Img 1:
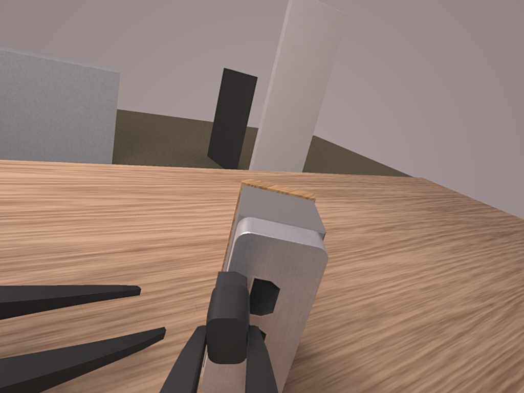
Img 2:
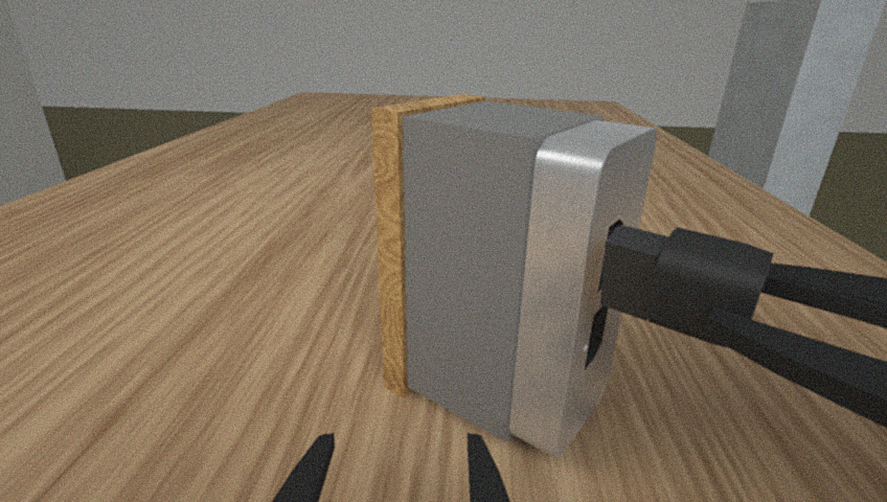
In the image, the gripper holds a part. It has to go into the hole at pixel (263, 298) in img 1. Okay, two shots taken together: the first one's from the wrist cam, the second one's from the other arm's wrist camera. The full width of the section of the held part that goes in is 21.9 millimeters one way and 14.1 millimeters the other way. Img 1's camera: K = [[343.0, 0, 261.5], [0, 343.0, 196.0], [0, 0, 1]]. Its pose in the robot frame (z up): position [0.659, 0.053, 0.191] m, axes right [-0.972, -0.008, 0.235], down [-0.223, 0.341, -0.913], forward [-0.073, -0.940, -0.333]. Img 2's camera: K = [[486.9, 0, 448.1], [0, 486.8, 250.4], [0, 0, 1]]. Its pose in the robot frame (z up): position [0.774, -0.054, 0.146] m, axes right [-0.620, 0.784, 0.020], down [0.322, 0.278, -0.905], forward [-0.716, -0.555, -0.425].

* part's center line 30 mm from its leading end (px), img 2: (732, 295)
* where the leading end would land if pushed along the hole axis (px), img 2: (593, 255)
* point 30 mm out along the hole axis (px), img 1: (263, 340)
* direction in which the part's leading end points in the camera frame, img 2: [-0.79, -0.28, 0.55]
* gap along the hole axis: 5.7 mm
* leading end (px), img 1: (233, 289)
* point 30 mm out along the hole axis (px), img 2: (715, 282)
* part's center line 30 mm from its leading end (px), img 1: (227, 332)

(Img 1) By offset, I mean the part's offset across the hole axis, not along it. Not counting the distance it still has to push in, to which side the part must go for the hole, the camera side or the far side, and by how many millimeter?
To the far side, 8.6 mm.

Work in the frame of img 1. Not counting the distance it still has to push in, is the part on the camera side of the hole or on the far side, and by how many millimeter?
On the camera side, 8.6 mm.

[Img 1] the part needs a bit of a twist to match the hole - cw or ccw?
cw
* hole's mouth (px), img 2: (611, 253)
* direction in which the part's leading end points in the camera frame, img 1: [0.00, -0.34, 0.94]
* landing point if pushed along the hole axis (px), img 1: (234, 283)
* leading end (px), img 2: (612, 260)

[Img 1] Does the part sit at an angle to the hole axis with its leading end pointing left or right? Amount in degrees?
right, 0.4°
